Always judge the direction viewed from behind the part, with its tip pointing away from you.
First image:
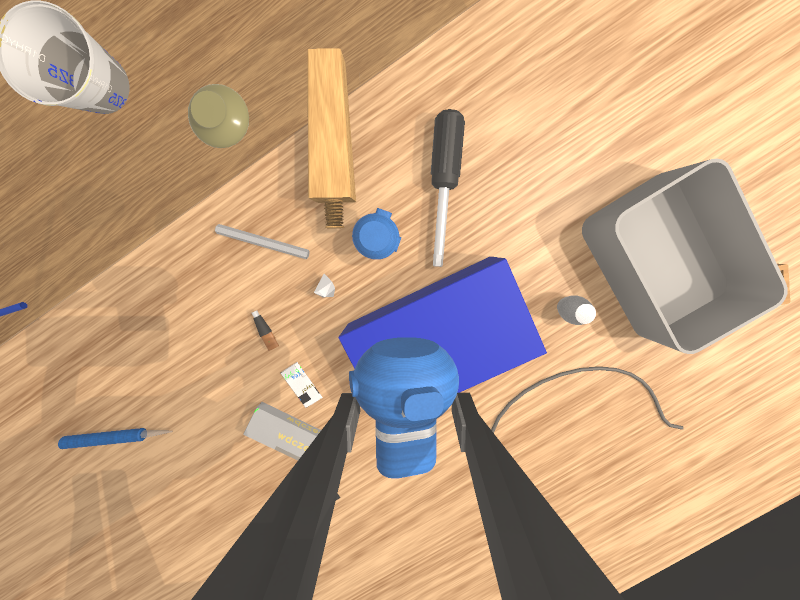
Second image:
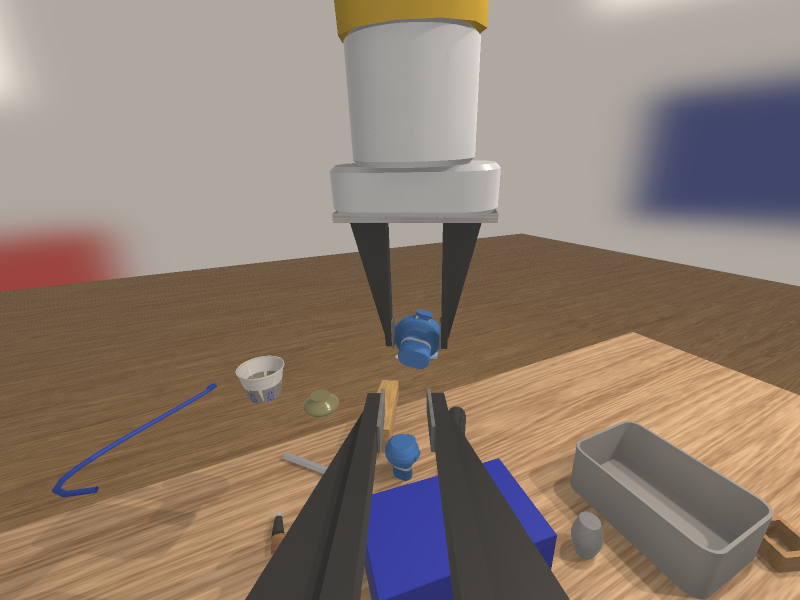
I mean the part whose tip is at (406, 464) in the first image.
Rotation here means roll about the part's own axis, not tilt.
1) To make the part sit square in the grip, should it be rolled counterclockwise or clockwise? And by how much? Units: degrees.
15 degrees clockwise

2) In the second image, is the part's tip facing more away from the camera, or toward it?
Toward

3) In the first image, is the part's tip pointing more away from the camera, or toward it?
Away
